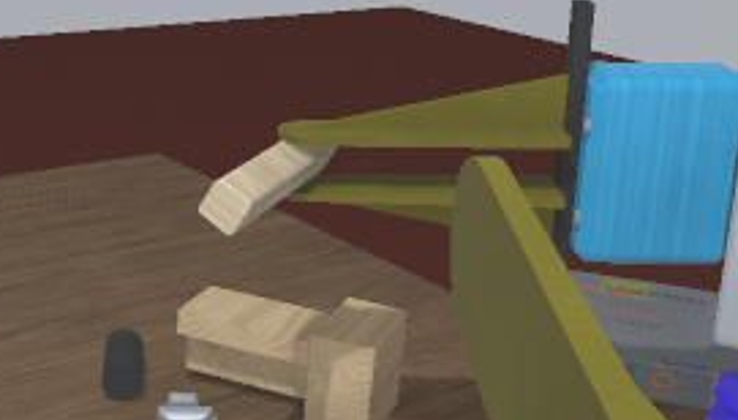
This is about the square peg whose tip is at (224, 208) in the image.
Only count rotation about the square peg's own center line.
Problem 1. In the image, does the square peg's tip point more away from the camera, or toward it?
toward
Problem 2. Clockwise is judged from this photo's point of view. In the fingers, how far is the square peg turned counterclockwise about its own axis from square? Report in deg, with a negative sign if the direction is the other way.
-31.3
